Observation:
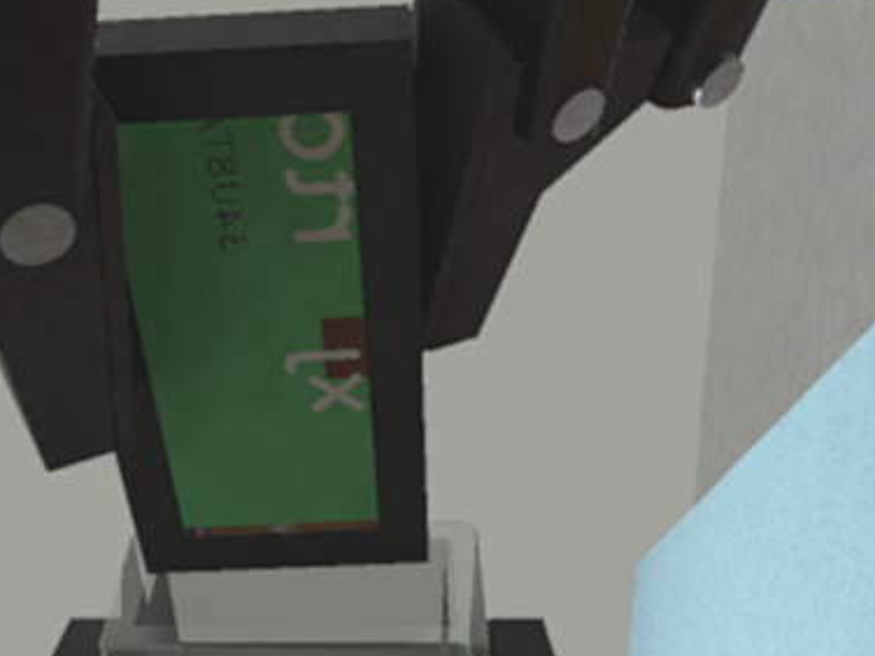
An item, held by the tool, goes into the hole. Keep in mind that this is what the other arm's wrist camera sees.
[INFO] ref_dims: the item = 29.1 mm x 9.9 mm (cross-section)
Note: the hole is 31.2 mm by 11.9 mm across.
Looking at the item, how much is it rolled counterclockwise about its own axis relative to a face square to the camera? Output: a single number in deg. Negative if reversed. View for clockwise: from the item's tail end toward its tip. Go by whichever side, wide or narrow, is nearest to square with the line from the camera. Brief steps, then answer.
Across its tip, its midline runs from (154, 542) to (428, 531)
Square to the camera, that would run from (152, 557) to (425, 517)
So it's rolled about 9° clockwise
So: -9
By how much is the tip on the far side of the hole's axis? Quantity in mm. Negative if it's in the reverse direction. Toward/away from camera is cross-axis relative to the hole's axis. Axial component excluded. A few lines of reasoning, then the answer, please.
Tip at (291, 537), hole at (300, 579)
Gap along the axis ≈ 3.0 mm
Pushed straight in, it lands at (292, 558)
Its miss has a component of 21.9 px to the far side
Scale that way ≈ 6.36 px/mm
Offset = 21.9 / 6.36 = 3.4 mm
So: +3.4
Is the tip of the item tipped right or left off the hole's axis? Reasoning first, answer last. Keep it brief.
Tip at (291, 537)
50 mm back along its center line: (220, 42)
If it were straight, that would be at (252, 41)
The difference has a component of 32.3 px left
At about 13.25 px/mm, that's 32.3 / 13.25 = 2.4 mm
Its tail end leans asin(2.4 / 50) = 3° that way, so its tip points right
So: Right
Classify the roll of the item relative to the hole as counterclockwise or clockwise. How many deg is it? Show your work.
Across its tip, its midline runs from (154, 542) to (428, 531)
Matched to the hole, that would run from (154, 542) to (428, 532)
So it's rolled about 0°
So: 0°
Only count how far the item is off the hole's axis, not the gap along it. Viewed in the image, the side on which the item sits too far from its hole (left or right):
Left
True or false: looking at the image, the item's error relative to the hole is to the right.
False
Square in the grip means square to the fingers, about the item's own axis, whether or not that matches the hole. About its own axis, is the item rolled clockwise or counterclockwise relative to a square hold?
Clockwise
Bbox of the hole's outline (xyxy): [141, 542, 450, 620]
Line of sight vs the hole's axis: 47°
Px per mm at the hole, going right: 9.5
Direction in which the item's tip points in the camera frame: [0.05, 0.78, 0.62]
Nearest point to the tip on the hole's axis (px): (298, 558)
